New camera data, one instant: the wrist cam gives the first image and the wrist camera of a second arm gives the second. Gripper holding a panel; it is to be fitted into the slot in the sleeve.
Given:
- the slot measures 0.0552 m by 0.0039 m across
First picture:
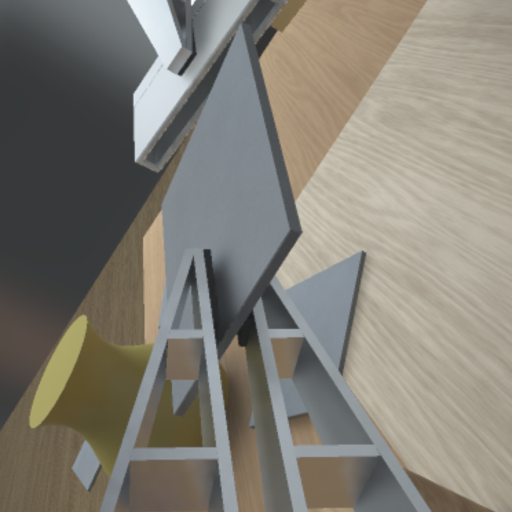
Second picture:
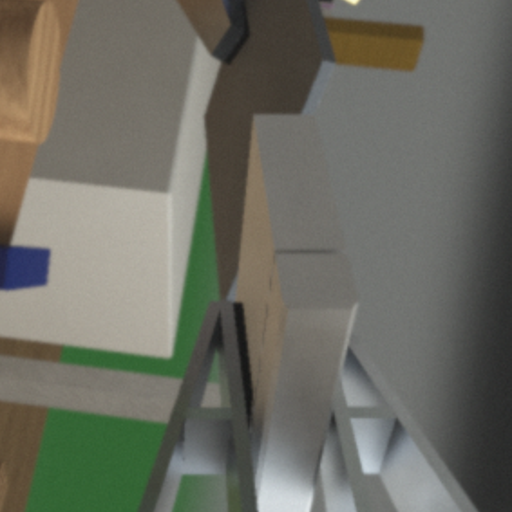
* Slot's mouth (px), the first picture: (204, 89)
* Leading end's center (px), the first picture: (201, 124)
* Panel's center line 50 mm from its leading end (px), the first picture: (220, 272)
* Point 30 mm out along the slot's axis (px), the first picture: (214, 159)
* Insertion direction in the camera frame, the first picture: [-0.04, -0.74, 0.67]
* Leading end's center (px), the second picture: (271, 201)
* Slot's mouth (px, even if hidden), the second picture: (262, 278)
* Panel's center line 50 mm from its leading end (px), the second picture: (247, 51)
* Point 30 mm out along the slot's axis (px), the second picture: (247, 164)
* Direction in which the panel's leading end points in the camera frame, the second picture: [0.01, 0.73, -0.68]
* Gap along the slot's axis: 18.7 mm
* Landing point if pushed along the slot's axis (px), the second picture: (283, 276)
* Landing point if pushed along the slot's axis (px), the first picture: (195, 82)
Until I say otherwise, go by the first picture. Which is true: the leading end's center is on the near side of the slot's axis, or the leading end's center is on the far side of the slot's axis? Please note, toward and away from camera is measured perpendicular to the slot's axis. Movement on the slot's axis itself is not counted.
Near side
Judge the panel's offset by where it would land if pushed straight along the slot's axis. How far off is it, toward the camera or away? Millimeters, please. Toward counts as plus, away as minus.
+2.4 mm
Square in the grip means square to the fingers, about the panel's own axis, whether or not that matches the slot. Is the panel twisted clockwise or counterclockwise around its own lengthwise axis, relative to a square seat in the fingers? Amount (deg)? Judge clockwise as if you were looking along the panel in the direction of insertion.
Clockwise, 17°
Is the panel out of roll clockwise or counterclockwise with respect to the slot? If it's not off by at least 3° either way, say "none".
Counterclockwise
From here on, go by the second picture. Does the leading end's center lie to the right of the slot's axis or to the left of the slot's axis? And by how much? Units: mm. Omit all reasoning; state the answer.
Right, 3.2 mm
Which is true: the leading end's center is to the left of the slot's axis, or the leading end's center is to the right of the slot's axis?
Right
